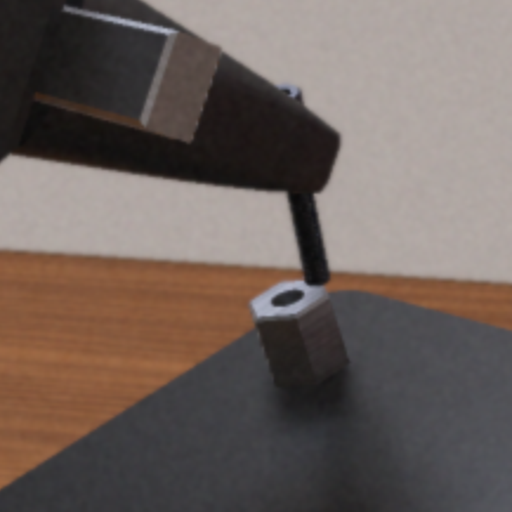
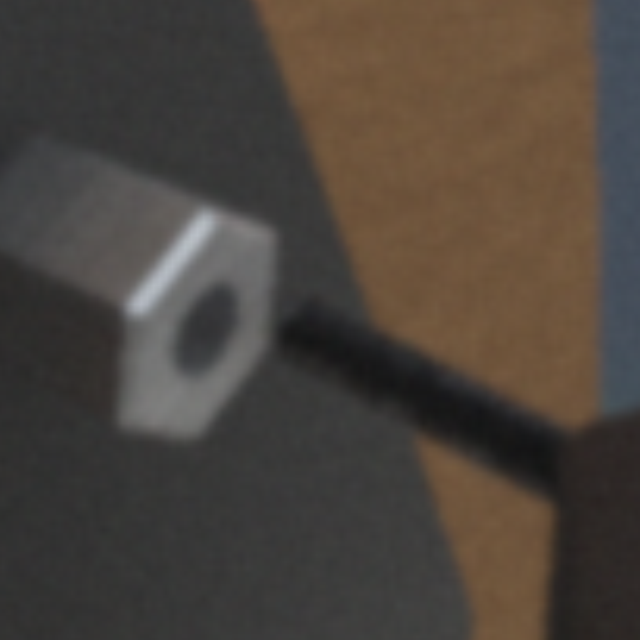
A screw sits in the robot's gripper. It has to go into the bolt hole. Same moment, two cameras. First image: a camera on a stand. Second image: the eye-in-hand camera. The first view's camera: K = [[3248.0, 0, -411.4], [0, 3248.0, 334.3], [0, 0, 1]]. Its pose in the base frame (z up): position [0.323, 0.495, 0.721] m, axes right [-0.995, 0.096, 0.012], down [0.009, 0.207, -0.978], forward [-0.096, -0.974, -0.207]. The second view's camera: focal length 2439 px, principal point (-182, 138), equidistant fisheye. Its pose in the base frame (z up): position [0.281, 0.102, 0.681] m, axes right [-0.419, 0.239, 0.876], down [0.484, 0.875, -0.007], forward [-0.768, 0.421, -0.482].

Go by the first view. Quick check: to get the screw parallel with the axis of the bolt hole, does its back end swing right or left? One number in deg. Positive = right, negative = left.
-5
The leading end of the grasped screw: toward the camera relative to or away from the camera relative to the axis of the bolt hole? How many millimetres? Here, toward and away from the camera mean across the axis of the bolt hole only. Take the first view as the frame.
0.5 mm toward
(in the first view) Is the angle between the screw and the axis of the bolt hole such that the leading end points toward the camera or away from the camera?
Away
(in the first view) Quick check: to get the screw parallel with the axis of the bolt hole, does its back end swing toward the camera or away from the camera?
Away
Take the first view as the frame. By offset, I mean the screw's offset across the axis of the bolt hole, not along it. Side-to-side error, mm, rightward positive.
3.7 mm
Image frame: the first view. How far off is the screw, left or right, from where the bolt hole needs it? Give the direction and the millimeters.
3.7 mm right
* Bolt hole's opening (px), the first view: (287, 298)
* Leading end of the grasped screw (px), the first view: (318, 280)
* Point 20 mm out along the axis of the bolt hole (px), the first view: (237, 140)
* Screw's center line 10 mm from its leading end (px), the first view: (302, 204)
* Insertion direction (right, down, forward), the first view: [0.35, 0.86, 0.37]
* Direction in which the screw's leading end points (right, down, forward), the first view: [0.28, 0.82, 0.49]
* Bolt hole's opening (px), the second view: (206, 331)
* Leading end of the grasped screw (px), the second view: (293, 325)
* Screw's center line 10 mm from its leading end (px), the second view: (517, 444)
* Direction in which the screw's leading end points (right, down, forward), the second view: [-0.73, -0.39, 0.56]
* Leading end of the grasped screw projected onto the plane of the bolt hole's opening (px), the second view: (266, 313)
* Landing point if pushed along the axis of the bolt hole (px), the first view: (321, 290)
